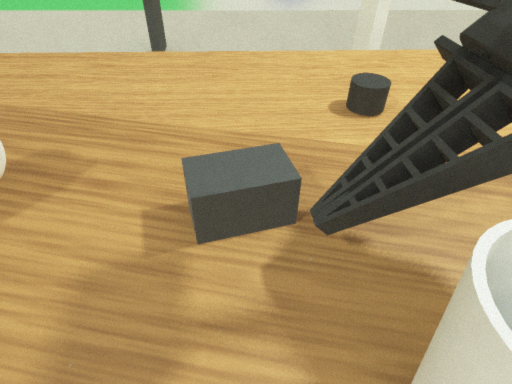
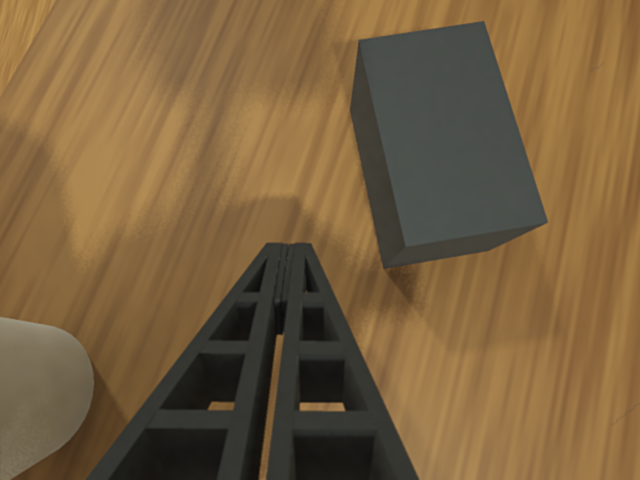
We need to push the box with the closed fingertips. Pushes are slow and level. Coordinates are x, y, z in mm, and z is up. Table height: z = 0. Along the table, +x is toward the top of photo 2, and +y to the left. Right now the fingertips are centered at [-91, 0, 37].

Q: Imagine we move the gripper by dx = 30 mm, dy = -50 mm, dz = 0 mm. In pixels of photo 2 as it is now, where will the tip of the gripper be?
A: [445, 167]

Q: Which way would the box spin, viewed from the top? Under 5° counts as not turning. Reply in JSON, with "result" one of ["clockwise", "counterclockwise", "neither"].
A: {"result": "counterclockwise"}

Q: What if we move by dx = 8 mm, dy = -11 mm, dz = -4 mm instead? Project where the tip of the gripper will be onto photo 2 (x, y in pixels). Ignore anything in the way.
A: [324, 236]

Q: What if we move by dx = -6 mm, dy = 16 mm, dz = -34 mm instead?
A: [254, 290]

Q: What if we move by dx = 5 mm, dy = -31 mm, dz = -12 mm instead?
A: [384, 251]

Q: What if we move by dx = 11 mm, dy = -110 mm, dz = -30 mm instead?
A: [580, 245]

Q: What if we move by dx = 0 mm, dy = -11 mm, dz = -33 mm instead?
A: [325, 274]

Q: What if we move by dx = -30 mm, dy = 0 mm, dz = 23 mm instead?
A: [279, 370]
